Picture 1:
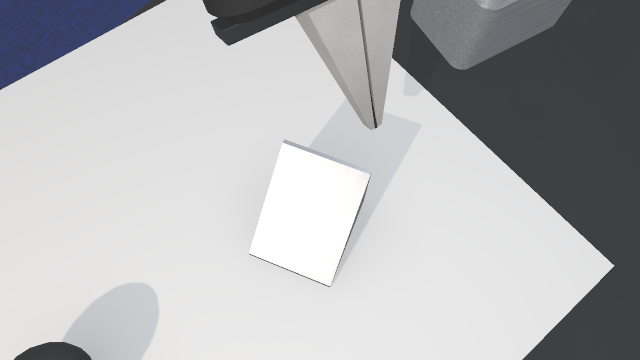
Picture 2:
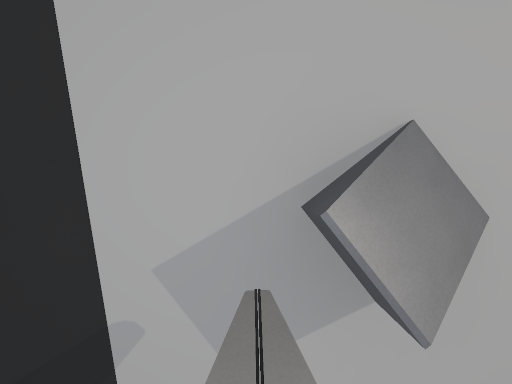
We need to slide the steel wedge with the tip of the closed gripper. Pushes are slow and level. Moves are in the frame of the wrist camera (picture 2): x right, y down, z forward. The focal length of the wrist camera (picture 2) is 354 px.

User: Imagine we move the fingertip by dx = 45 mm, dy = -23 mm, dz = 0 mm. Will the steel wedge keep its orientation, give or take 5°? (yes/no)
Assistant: no
